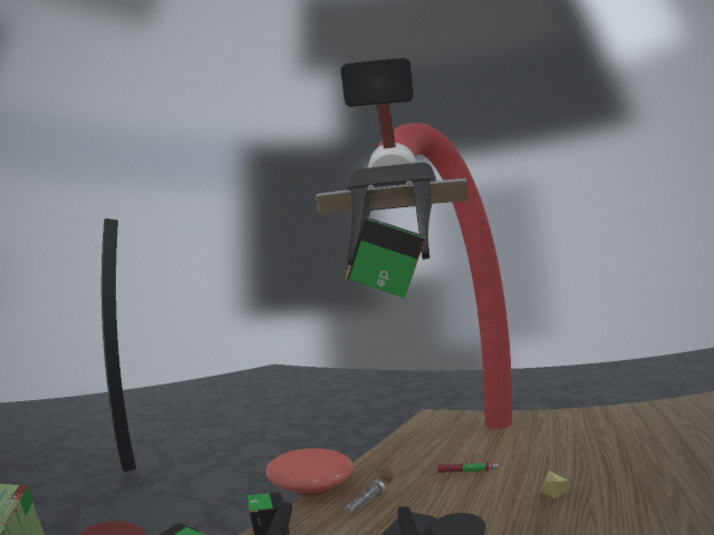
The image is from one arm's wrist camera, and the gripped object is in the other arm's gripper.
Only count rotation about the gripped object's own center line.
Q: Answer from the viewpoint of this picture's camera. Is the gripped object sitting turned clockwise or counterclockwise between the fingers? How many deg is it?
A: Clockwise, 24°
